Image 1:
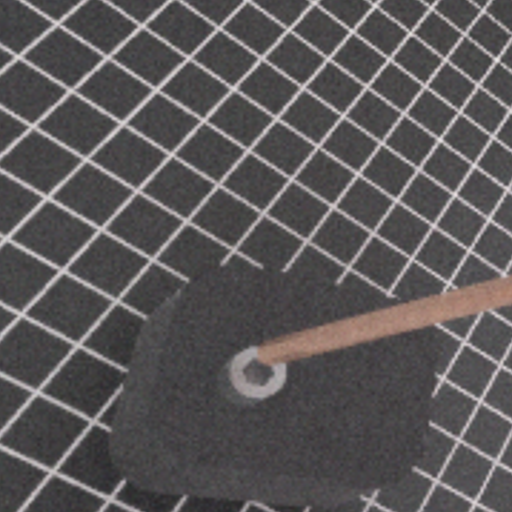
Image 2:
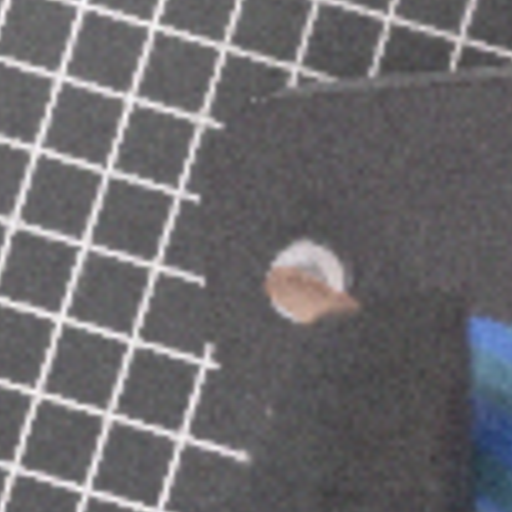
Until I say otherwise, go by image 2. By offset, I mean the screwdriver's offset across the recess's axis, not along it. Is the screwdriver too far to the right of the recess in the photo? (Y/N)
N

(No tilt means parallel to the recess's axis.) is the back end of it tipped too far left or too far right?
right

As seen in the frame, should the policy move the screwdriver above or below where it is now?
Below

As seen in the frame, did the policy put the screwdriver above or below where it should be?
Above

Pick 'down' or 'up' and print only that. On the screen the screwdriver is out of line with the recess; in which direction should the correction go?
down

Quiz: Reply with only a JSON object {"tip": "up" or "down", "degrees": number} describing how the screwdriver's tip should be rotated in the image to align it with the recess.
{"tip": "up", "degrees": 4}
